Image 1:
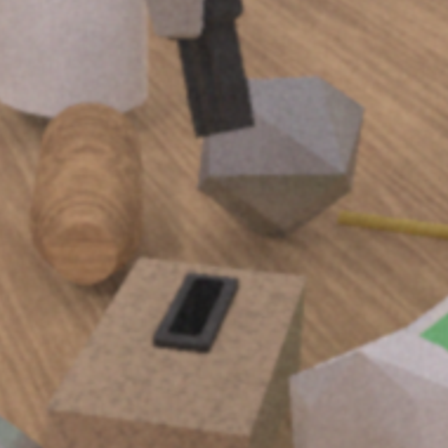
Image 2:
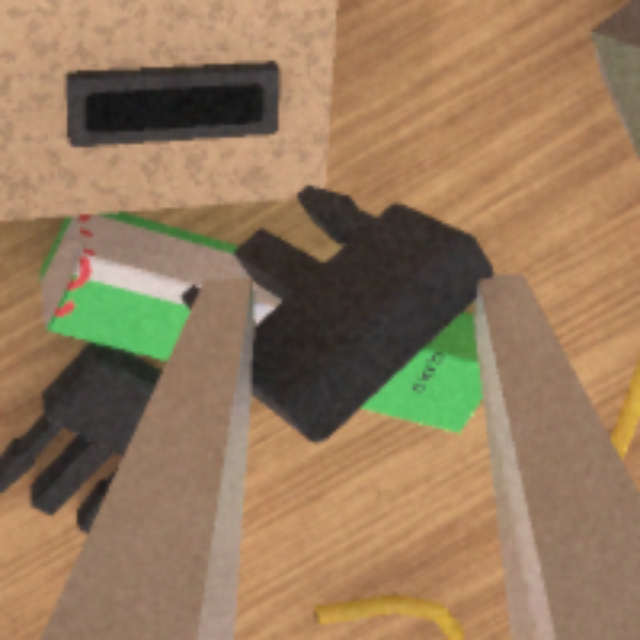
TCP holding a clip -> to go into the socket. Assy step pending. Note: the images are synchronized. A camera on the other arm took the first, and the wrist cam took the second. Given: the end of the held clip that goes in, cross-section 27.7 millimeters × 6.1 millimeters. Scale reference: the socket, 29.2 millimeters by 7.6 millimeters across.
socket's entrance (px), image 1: (197, 305)
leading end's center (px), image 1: (224, 133)
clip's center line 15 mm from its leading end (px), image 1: (210, 60)
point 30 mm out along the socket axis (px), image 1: (200, 178)
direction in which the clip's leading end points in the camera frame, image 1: [0.20, 0.94, 0.27]
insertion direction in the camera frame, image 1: [-0.02, 0.82, 0.58]
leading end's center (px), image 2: (256, 254)
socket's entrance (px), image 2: (175, 108)
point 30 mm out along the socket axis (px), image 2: (203, 206)
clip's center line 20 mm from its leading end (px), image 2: (322, 293)
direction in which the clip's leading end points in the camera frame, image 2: [-0.51, -0.21, 0.83]
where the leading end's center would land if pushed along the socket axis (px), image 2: (214, 125)
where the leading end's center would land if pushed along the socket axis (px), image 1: (219, 295)
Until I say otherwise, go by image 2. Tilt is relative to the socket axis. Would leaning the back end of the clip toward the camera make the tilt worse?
Yes
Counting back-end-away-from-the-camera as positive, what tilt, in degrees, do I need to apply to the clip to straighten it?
13 degrees
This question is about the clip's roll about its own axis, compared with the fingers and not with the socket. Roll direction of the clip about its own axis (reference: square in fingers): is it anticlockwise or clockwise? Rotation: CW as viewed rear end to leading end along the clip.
anticlockwise
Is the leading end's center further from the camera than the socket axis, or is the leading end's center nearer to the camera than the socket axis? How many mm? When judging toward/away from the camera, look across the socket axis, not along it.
5 mm further
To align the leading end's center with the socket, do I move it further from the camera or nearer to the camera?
nearer
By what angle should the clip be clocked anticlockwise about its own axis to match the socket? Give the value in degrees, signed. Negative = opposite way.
-31
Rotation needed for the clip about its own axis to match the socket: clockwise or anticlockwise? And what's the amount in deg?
31 deg clockwise
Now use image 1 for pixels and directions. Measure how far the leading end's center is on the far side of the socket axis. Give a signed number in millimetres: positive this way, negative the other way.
6
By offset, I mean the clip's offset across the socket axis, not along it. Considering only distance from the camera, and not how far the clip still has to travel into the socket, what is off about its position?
It is too far from the camera
